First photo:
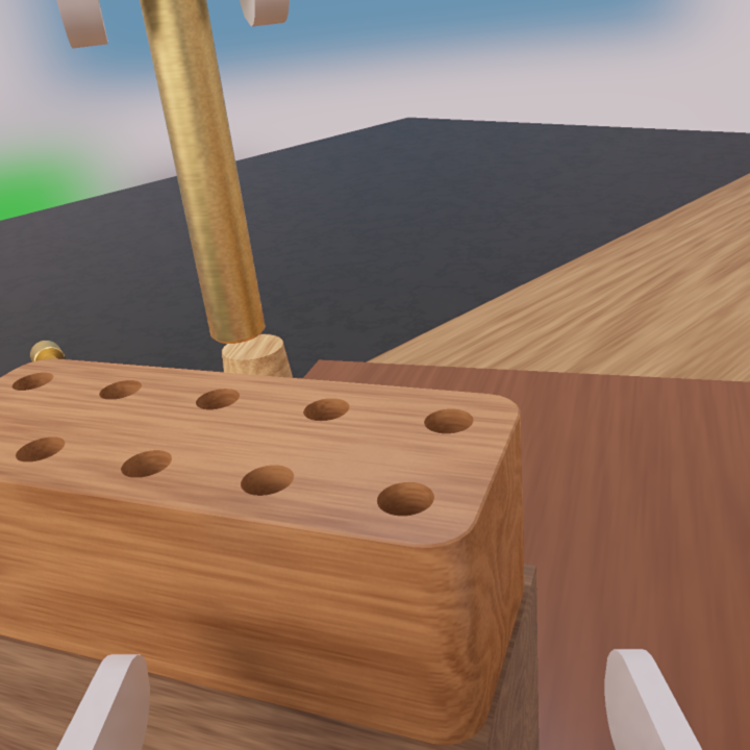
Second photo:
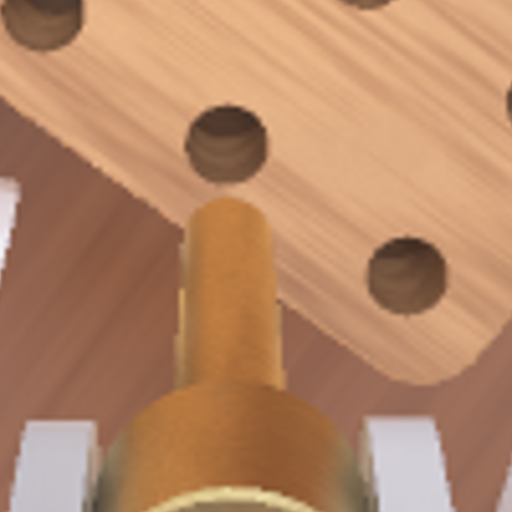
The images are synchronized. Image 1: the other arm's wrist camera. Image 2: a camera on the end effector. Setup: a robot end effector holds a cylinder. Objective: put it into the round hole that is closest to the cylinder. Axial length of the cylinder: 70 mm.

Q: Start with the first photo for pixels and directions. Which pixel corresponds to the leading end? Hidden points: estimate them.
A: [238, 334]

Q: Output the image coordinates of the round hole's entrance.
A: [267, 479]

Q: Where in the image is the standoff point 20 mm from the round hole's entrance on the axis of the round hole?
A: [248, 385]

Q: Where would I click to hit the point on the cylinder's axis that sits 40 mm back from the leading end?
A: [190, 89]

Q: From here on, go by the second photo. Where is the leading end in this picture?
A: [227, 237]

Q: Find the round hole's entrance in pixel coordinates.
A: [227, 145]

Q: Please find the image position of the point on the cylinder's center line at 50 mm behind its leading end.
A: [230, 481]

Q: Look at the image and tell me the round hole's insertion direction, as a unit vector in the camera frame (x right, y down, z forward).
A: [0.00, -0.13, 0.99]

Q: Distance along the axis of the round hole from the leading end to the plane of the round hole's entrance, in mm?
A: 30 mm

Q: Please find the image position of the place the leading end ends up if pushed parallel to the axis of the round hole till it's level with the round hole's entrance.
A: [227, 145]

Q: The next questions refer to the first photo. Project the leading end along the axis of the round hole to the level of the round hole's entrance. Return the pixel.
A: [267, 479]

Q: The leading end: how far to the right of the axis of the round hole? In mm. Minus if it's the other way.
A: 0

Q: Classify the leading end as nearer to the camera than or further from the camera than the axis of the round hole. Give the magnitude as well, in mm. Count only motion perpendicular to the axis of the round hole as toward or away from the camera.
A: 0 mm
